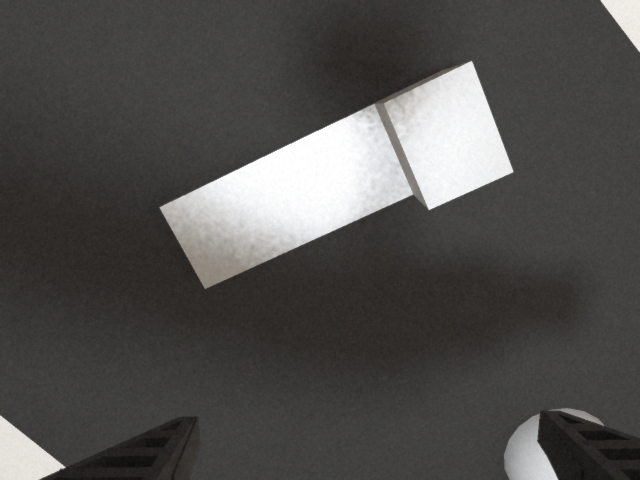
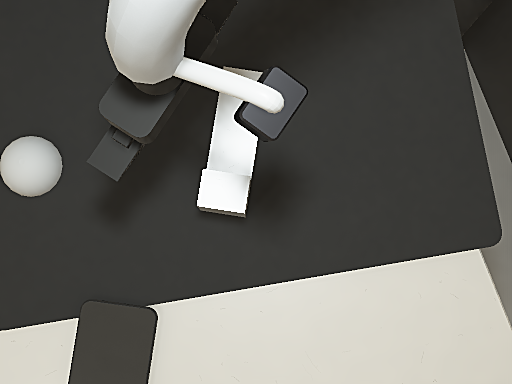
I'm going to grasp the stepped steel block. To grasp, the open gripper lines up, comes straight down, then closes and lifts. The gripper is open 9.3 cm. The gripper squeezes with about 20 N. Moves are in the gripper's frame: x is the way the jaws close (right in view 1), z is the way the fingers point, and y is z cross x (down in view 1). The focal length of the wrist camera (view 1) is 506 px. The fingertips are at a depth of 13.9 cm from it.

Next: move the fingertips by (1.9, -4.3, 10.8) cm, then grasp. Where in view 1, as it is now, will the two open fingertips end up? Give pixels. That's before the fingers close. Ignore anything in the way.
(289, 204) and (491, 200)

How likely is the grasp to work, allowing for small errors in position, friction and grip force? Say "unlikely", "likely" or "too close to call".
unlikely

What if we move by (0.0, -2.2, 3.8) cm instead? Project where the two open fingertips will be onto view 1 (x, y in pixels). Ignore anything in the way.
(221, 305) and (497, 299)
